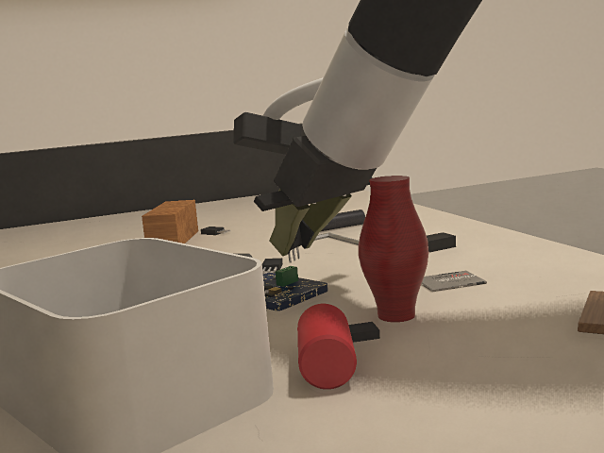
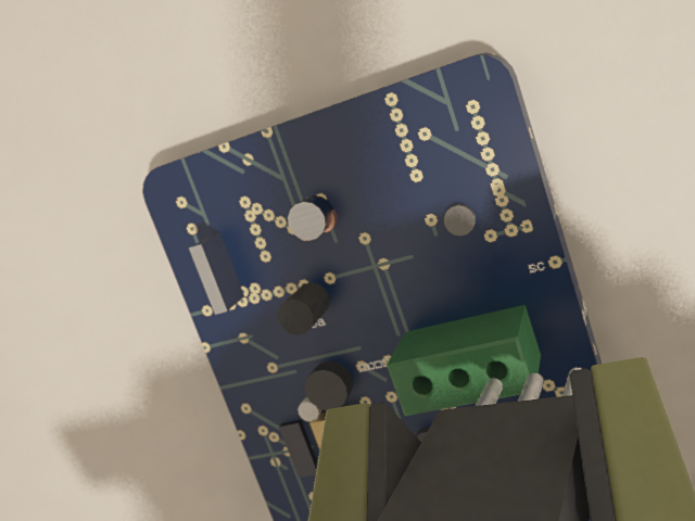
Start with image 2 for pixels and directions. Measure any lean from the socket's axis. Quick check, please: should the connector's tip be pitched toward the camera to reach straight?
No
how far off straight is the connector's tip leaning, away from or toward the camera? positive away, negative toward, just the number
-3°
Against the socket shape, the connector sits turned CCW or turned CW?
CW
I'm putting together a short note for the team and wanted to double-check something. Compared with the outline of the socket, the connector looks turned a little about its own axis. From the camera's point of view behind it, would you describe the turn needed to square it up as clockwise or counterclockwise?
Counterclockwise
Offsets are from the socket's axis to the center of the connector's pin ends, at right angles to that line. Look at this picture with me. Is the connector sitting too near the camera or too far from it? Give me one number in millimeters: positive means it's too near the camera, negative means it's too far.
+5 mm
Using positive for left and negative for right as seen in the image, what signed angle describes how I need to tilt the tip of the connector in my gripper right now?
5°
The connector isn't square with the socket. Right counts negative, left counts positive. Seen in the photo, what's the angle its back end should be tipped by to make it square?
-5°
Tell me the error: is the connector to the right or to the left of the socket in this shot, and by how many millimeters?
To the right, 9 millimeters
